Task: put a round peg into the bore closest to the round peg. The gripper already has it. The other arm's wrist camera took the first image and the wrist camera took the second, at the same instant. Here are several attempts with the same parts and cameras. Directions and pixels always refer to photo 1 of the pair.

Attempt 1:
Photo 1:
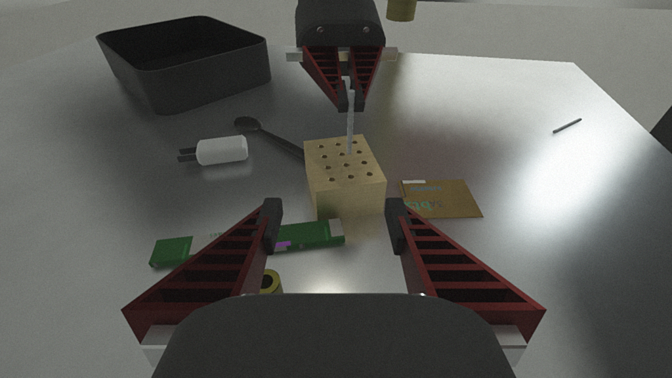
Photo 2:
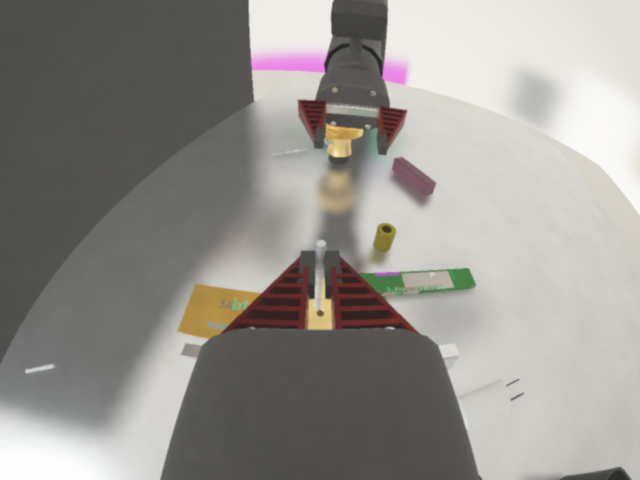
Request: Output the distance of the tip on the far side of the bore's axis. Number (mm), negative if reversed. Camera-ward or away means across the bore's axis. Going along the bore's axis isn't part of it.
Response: 2
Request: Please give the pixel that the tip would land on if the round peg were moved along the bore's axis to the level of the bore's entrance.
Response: (348, 163)

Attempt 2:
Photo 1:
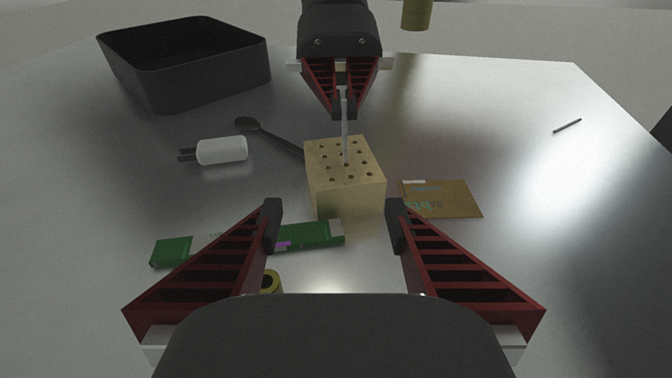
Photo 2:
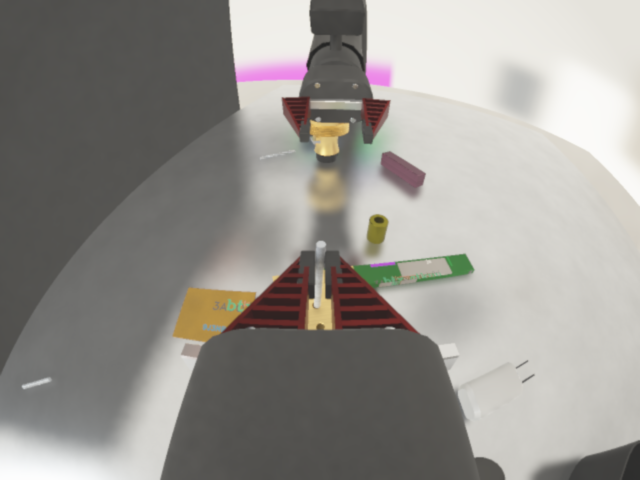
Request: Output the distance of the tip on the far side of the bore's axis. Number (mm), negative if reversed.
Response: 1
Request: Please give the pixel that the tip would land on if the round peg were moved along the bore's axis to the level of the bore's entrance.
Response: (345, 163)
